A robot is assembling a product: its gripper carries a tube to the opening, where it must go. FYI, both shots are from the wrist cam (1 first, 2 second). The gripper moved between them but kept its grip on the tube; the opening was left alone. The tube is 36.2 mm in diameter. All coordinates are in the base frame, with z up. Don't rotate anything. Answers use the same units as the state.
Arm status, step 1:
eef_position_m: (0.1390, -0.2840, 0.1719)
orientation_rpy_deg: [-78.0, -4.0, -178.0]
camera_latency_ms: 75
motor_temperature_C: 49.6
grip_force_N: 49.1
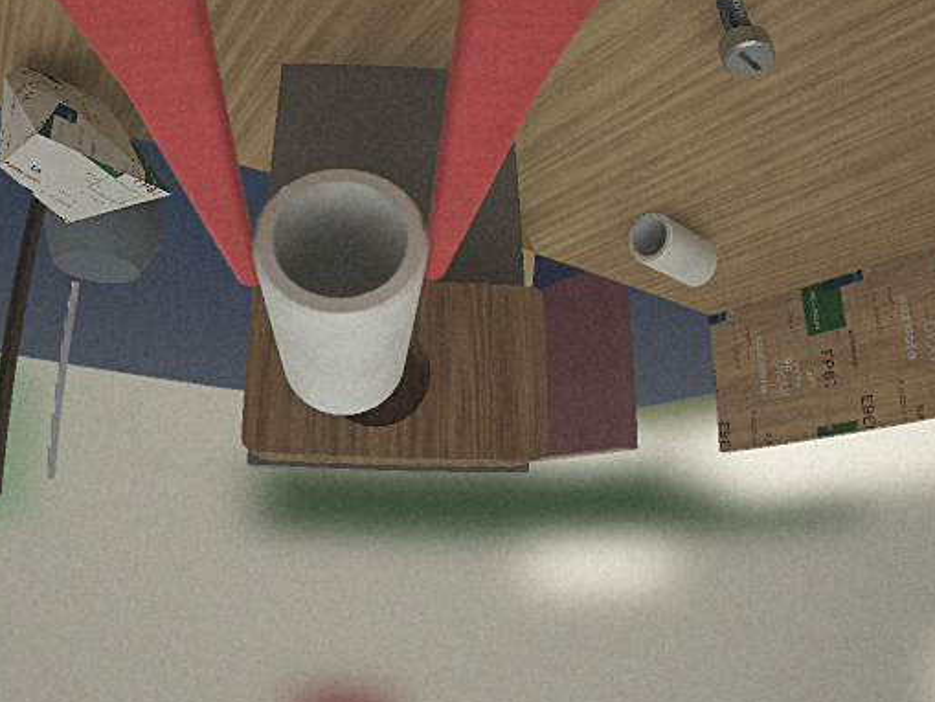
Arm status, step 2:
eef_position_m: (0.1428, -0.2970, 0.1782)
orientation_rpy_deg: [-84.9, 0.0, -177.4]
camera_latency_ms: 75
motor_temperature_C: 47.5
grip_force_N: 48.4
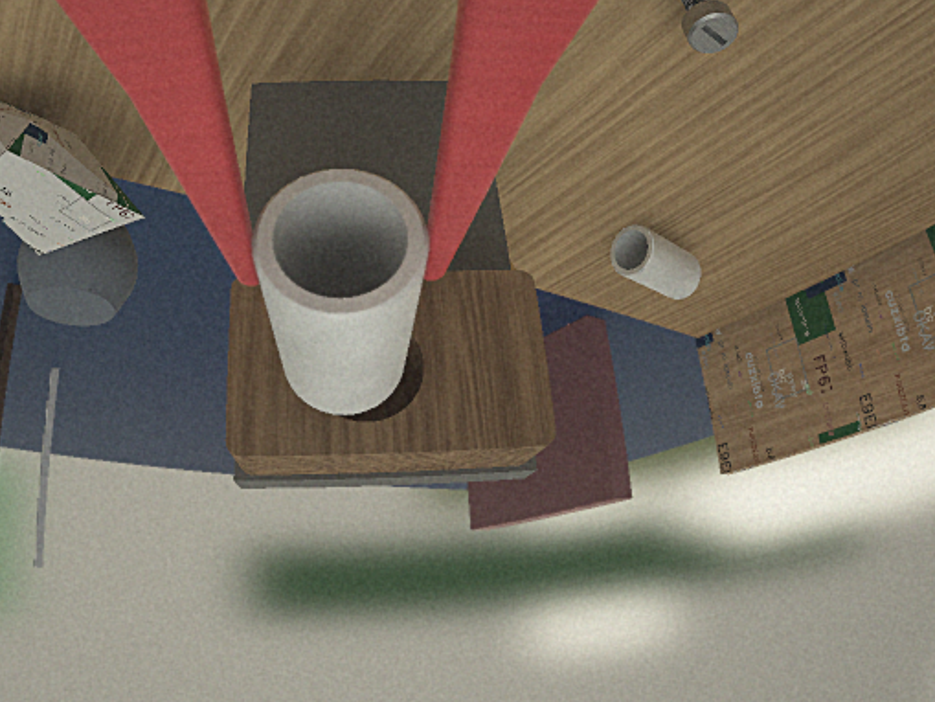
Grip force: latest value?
48.4 N

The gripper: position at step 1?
(0.1390, -0.2840, 0.1719)

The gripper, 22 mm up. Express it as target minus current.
(0.0000, 0.0000, 0.0220)
